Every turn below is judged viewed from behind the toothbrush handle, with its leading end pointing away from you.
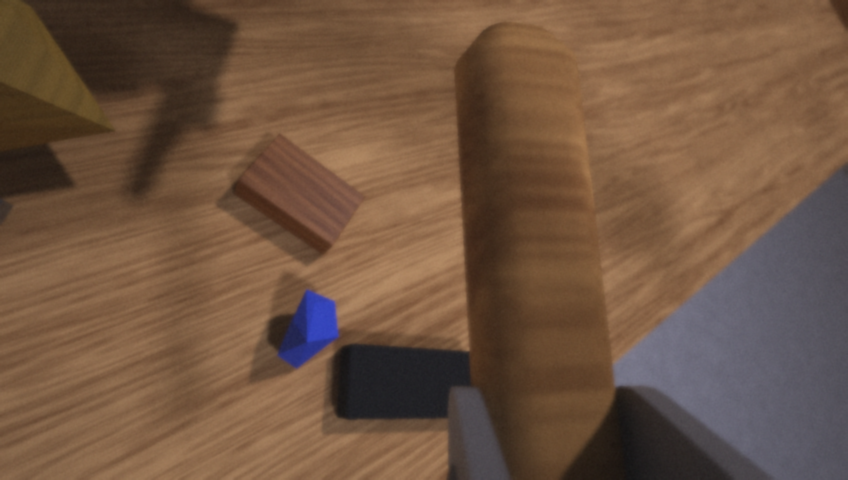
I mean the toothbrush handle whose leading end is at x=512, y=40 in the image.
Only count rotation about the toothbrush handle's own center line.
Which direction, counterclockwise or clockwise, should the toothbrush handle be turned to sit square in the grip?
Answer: Counterclockwise
